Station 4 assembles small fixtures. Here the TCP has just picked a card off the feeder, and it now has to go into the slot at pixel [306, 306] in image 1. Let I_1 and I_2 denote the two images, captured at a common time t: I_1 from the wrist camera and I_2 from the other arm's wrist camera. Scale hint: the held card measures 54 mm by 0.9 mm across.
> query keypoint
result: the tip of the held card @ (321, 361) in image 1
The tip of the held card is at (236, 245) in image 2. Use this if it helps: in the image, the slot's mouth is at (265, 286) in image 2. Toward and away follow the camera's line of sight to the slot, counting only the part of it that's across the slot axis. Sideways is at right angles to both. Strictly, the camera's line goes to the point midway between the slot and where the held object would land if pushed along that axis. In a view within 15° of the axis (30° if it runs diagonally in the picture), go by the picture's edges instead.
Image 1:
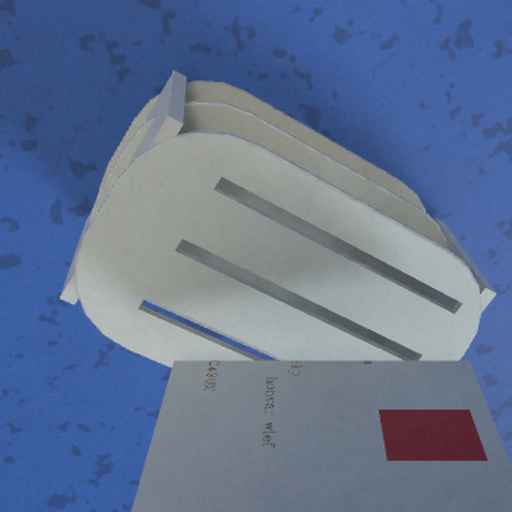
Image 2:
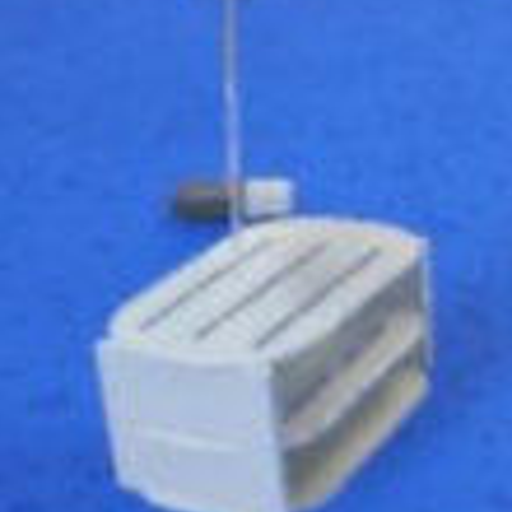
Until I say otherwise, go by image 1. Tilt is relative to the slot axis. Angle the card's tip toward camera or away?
toward

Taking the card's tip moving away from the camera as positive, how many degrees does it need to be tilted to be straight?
-4°

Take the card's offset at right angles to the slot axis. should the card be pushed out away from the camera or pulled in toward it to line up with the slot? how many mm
pulled in toward the camera, 5.4 mm

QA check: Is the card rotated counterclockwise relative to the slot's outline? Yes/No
Yes

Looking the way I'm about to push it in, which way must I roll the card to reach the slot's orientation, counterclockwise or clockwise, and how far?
Clockwise, 32°.

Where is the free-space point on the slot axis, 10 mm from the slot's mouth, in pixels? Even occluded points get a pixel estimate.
(314, 336)

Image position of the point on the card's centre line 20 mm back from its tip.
(326, 437)

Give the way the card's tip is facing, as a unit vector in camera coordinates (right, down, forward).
[0.00, -0.32, 0.95]

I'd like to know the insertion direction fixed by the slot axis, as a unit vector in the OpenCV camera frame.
[-0.13, -0.36, 0.92]

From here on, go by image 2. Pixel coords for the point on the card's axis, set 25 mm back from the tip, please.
(233, 127)

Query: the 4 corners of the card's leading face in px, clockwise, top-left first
(234, 221), (238, 221), (239, 274), (235, 274)

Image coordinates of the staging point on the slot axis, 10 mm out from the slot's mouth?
(261, 243)

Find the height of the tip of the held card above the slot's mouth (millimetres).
10.5 mm

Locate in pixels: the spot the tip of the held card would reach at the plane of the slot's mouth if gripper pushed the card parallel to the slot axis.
(241, 291)

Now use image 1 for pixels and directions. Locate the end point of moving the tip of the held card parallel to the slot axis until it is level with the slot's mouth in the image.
(313, 328)
